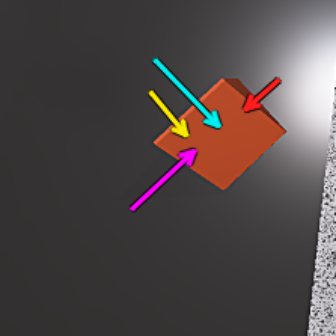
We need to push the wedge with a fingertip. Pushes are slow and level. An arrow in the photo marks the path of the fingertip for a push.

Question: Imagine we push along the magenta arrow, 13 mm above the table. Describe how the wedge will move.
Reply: It slides along with almost no turn.
